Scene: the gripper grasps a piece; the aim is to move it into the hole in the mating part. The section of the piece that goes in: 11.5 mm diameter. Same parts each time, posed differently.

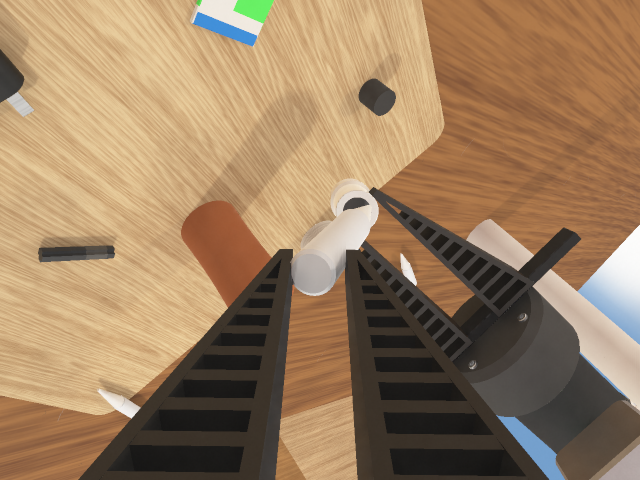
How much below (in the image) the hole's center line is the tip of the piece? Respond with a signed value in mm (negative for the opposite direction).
-2

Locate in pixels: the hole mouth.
[357, 211]

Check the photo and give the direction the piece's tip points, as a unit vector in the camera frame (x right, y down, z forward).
[0.25, -0.24, 0.94]

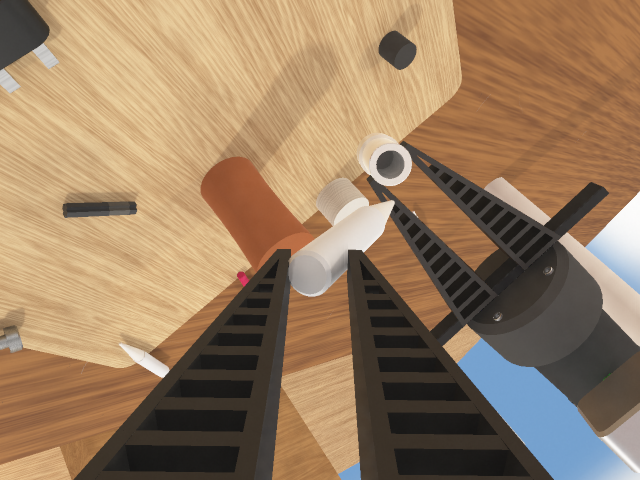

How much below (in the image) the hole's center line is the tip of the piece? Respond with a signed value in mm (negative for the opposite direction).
15

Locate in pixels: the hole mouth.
[390, 164]

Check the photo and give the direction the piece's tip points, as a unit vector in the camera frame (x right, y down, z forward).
[0.36, -0.26, 0.90]

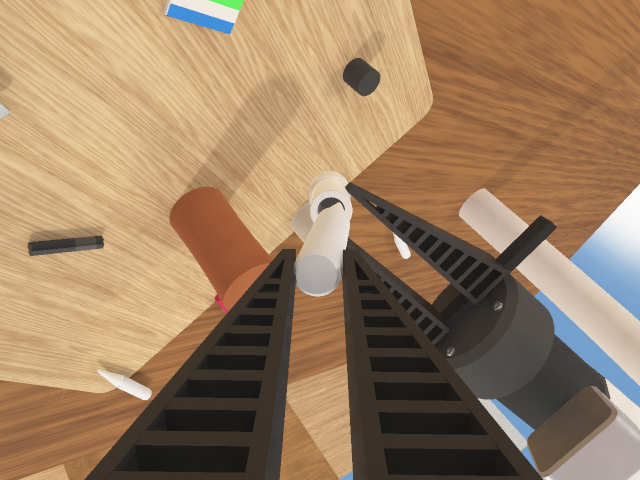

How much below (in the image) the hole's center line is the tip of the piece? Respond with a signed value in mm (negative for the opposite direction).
-4

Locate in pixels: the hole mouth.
[331, 211]

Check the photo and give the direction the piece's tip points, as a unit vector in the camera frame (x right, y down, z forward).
[0.10, -0.25, 0.96]

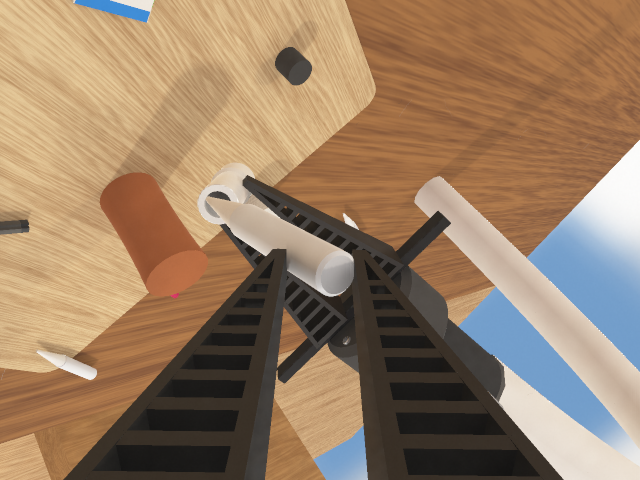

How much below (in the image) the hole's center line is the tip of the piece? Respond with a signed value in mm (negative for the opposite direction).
-8

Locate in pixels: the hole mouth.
[218, 204]

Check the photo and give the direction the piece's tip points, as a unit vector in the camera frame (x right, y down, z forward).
[-0.53, -0.27, 0.80]

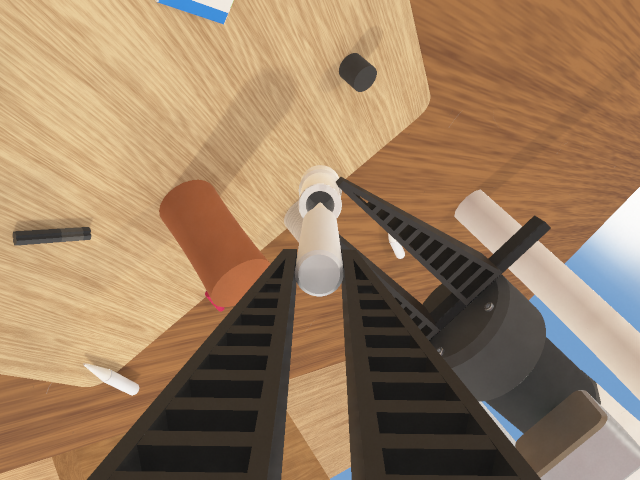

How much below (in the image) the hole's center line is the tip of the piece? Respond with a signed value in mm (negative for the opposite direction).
0

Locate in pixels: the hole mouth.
[320, 205]

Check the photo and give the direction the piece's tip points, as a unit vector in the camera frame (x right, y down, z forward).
[0.00, -0.25, 0.97]

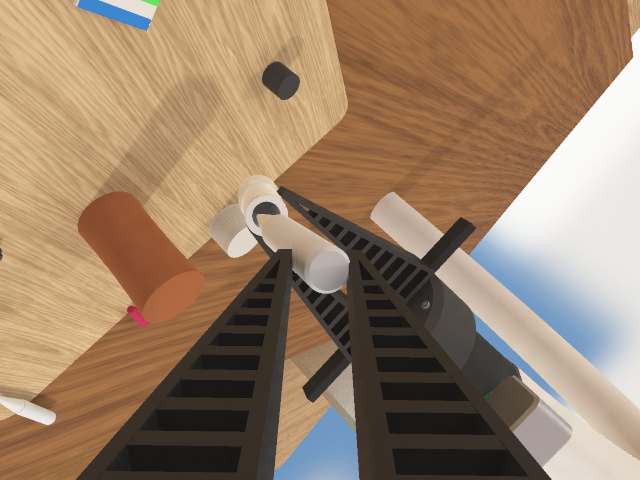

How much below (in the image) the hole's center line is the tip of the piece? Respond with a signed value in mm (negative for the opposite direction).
0

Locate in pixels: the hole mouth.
[266, 215]

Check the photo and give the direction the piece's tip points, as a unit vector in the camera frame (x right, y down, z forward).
[-0.30, -0.19, 0.93]

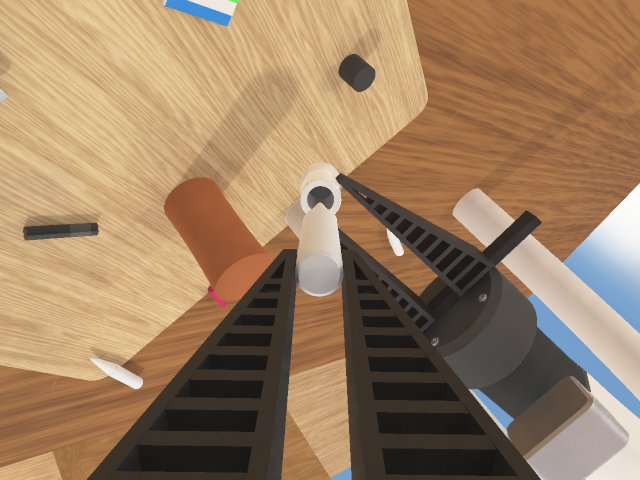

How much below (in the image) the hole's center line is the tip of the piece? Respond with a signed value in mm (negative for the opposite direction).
0

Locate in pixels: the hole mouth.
[320, 199]

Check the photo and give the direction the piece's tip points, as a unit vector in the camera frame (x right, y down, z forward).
[0.00, -0.25, 0.97]

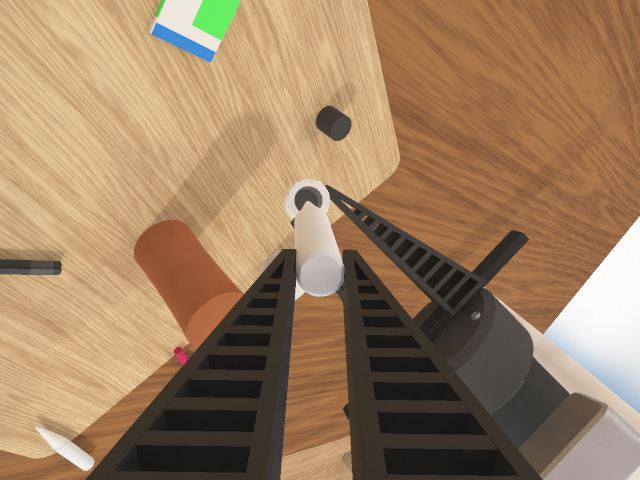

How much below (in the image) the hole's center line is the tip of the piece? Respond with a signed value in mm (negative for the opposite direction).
1

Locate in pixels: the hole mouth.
[308, 200]

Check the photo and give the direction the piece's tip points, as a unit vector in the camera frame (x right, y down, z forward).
[-0.06, -0.26, 0.96]
